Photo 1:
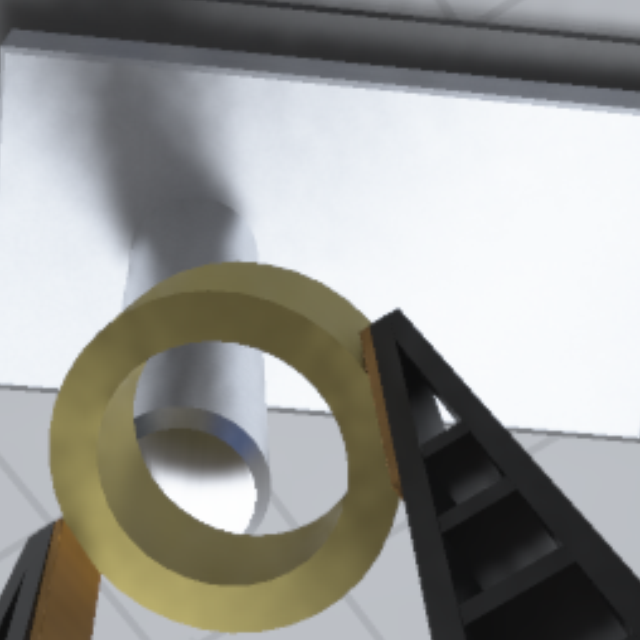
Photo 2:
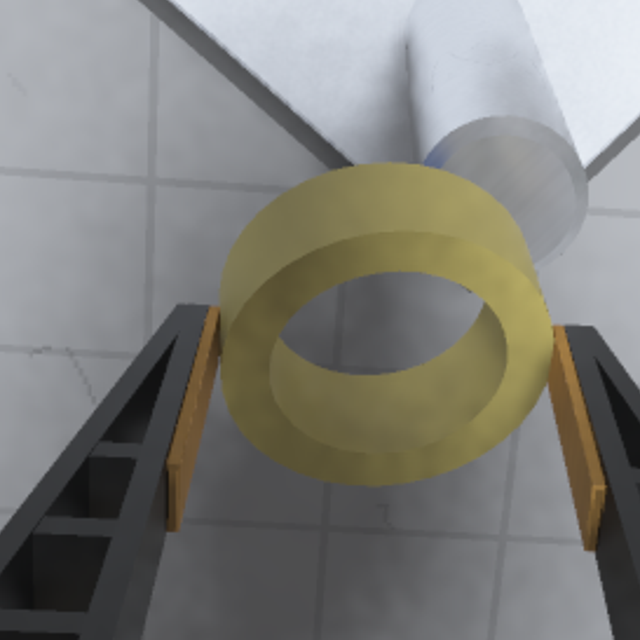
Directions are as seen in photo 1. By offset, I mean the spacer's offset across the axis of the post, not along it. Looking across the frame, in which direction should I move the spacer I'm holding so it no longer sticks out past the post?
To the left.
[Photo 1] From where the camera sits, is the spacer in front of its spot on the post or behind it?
in front
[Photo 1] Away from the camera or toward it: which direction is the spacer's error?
Toward the camera.
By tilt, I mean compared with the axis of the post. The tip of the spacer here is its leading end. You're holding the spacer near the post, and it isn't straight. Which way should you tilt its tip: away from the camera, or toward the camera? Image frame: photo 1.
toward
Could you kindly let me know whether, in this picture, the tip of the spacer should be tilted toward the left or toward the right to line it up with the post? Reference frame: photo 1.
The tip should be tilted toward the left.
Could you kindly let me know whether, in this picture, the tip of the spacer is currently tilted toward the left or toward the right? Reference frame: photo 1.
The tip is tilted toward the right.
